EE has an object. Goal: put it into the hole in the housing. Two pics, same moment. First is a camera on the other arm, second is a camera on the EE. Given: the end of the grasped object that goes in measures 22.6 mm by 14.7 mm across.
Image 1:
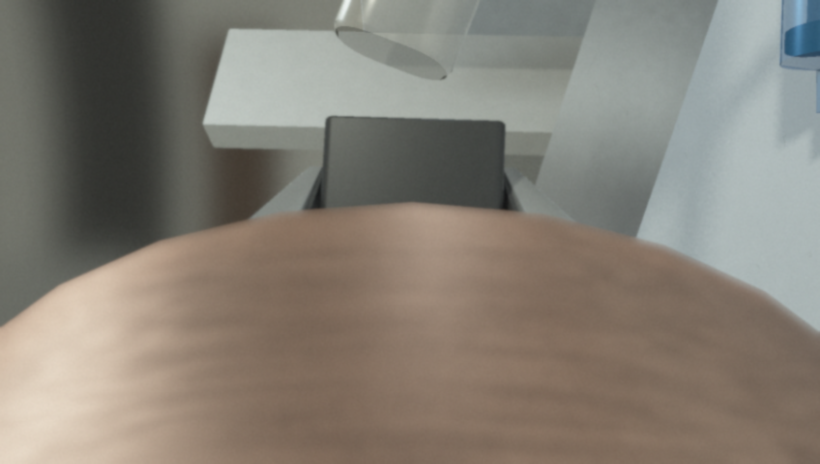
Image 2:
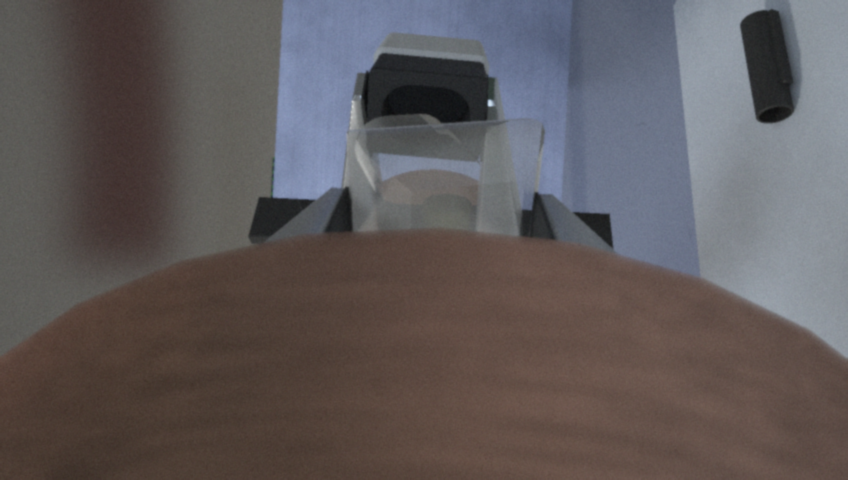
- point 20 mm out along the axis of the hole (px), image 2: (422, 138)
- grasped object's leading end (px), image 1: (391, 54)
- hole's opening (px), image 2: (425, 116)
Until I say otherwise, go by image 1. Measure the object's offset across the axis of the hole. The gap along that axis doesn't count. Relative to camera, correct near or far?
Far
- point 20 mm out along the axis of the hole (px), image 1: (422, 27)
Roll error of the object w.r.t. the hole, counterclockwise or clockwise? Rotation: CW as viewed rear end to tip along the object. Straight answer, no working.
counterclockwise
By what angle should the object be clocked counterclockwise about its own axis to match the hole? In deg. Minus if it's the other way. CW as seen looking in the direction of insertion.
-4
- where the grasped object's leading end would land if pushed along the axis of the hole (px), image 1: (387, 127)
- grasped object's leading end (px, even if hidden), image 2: (400, 144)
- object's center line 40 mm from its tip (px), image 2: (455, 213)
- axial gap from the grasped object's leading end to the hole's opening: 13.3 mm
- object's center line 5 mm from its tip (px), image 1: (401, 28)
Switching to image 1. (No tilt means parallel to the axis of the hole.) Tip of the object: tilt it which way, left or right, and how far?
18° to the right
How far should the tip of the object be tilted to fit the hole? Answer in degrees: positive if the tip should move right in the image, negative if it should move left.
+18°
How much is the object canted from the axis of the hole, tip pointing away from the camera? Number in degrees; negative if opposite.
2
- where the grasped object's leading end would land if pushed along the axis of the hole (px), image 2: (404, 128)
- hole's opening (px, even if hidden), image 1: (417, 133)
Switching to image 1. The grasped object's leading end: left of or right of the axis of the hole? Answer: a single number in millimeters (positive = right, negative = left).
-5.5
